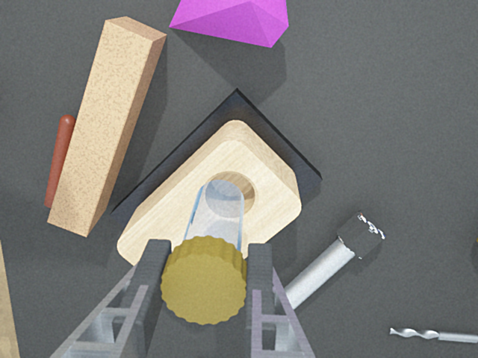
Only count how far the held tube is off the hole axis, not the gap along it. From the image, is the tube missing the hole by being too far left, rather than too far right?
Yes
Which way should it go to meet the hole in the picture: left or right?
Right
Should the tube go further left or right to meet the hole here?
right
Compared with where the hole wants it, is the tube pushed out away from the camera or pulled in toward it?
Pulled in
